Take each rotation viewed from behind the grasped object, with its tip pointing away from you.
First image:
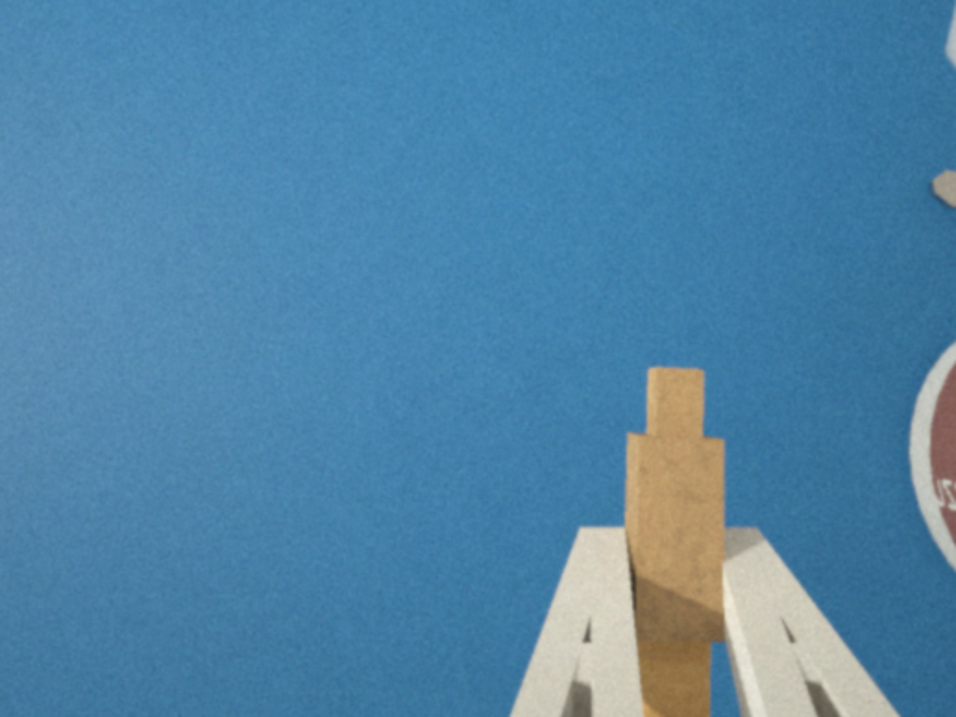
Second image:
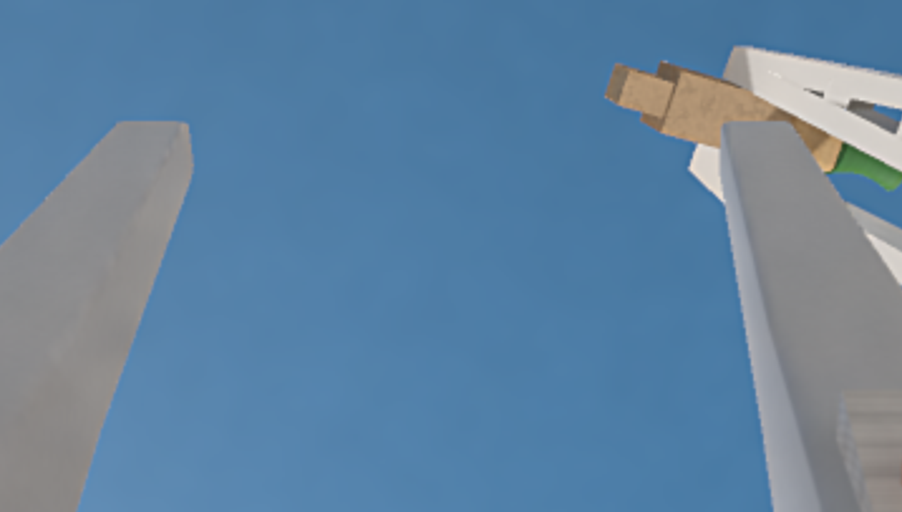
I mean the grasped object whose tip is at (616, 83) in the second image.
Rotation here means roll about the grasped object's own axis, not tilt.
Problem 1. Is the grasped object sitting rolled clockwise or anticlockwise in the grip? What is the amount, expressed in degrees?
Clockwise, 7°
